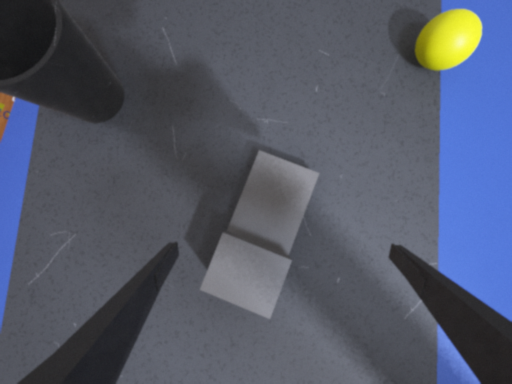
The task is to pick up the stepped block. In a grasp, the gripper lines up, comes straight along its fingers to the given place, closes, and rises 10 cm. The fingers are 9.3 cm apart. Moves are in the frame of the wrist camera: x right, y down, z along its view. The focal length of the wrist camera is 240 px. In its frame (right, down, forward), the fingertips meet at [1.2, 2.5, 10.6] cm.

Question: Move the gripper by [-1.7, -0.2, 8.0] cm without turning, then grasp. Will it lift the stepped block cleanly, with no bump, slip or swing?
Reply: No

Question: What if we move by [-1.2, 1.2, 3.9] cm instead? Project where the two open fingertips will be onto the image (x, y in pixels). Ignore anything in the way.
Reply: [179, 252] and [333, 253]

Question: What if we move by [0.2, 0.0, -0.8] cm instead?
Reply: [177, 252] and [407, 255]

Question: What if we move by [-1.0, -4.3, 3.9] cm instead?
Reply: [182, 162] and [336, 162]

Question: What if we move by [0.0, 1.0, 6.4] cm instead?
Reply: [207, 241] and [339, 242]

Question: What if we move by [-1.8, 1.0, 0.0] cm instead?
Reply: [138, 271] and [348, 273]

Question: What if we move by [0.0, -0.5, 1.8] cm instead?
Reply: [189, 230] and [370, 232]

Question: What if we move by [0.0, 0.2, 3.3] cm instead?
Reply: [196, 239] and [357, 240]
